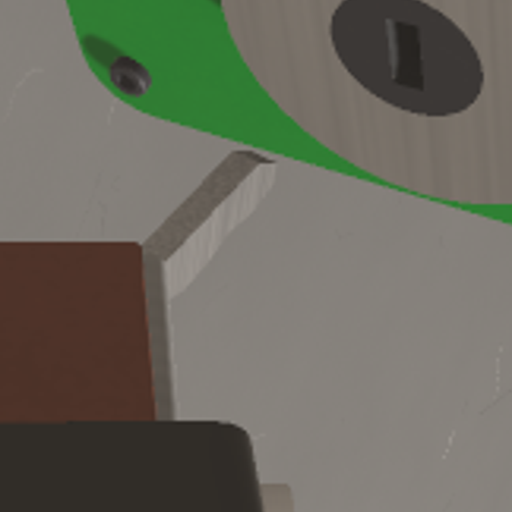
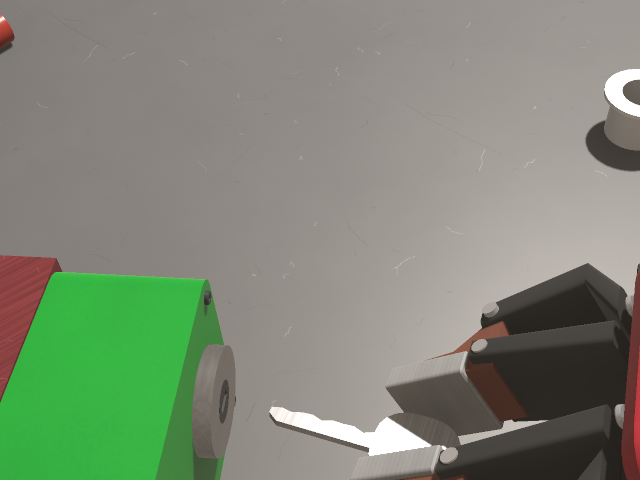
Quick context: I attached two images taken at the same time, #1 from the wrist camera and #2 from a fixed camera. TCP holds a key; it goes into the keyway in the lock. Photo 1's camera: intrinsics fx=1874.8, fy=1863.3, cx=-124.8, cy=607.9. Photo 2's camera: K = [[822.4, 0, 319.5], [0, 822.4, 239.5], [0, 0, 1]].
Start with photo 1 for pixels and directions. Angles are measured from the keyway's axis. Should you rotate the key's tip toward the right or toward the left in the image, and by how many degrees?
Toward the left, 6°
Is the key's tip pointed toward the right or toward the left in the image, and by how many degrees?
Toward the right, 6°
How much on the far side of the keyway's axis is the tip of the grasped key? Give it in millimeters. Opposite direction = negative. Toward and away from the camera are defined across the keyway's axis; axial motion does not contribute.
2
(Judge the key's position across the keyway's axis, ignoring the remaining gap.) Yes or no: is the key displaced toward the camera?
No
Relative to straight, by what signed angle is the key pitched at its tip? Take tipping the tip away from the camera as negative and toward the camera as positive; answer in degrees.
-12°
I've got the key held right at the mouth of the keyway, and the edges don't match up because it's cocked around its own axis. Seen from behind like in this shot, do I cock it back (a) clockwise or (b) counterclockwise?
b
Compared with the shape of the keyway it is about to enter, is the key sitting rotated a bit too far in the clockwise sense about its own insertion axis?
Yes
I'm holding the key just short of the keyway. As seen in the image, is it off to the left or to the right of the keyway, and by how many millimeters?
To the left, 4 mm
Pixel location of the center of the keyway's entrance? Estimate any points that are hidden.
[405, 54]
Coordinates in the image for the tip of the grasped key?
[262, 167]
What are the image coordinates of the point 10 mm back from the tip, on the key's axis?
[189, 244]
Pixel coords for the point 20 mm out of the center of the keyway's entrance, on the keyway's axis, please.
[267, 253]
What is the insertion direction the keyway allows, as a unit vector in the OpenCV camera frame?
[0.56, -0.79, 0.24]
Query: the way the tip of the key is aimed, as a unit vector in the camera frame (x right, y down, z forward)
[0.62, -0.66, 0.43]
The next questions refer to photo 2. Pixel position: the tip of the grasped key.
[270, 411]
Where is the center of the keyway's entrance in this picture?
[224, 401]
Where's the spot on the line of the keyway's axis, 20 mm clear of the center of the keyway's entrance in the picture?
[293, 405]
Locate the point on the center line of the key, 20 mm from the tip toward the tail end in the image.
[336, 430]
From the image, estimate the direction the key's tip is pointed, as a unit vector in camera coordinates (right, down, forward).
[-0.94, -0.22, 0.25]
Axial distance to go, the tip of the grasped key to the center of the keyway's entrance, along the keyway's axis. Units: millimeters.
13 mm
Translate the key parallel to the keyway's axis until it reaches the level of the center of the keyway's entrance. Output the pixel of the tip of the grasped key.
[226, 408]
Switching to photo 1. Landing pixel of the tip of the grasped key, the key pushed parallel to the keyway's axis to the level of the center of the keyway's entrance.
[350, 42]
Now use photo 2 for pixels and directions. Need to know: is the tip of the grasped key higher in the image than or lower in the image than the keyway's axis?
lower
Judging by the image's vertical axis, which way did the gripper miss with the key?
Down
